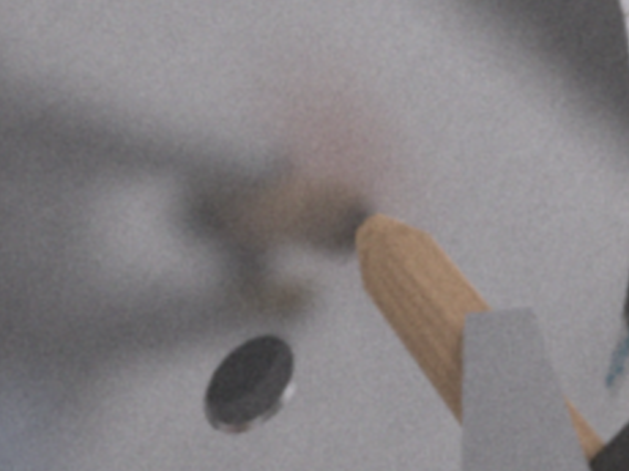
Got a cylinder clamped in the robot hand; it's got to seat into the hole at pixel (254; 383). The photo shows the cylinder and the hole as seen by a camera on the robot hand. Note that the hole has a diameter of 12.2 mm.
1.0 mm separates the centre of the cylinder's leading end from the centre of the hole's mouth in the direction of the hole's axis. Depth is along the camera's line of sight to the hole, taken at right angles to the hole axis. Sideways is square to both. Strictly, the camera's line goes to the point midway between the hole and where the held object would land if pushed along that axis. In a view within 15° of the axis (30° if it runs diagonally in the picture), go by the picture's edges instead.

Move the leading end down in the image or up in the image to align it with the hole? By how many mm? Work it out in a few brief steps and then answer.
Leading end at [370, 227], hole at [254, 383]
Gap along the axis ≈ 1.0 mm
Pushed straight in, it lands at [366, 224]
Its miss has a component of 191.8 px up in the image
Scale that way ≈ 8.05 px/mm
Offset = 191.8 / 8.05 = 23.8 mm
Answer: down, 23.8 mm
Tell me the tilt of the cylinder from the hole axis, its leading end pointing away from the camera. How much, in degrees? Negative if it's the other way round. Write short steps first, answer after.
Leading end at [370, 227]
10 mm back along its center line: [413, 282]
If it were straight, that would be at [416, 260]
The difference has a component of 16.2 px away from the camera
At about 5.45 px/mm, that's 16.2 / 5.45 = 3.0 mm
Its back end leans asin(3.0 / 10) = 17° that way, so its leading end points toward the camera
Answer: -17
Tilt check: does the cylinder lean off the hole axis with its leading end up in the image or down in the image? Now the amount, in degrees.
up, 11°
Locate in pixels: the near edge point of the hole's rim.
[226, 362]
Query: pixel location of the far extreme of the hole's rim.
[280, 403]
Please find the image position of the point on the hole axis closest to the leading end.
[258, 388]
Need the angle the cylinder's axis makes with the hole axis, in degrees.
21°
